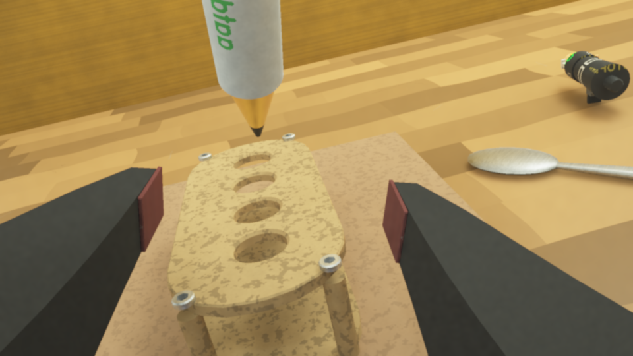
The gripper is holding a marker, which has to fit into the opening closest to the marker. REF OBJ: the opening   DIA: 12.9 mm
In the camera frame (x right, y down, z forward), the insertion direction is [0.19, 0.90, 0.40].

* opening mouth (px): x=259, y=245
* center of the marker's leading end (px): x=258, y=134
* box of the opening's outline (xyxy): [233, 230, 286, 261]
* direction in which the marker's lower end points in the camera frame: [-0.02, 0.55, 0.83]
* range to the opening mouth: 12.0 cm
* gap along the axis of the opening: 25.4 mm
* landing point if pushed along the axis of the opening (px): x=282, y=233
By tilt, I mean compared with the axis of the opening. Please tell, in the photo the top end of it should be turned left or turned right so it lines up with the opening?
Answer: left
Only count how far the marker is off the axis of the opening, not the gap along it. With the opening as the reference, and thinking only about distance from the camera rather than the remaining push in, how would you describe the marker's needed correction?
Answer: Closer to the camera
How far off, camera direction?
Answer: 2.6 mm too far from the camera.
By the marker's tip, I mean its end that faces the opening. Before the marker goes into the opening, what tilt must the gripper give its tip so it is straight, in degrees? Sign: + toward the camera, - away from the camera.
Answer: +34.2°
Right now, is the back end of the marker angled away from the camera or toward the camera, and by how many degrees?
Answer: Toward the camera, 34.2 degrees
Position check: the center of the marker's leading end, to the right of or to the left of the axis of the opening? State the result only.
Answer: right
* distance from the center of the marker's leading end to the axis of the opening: 6.6 mm
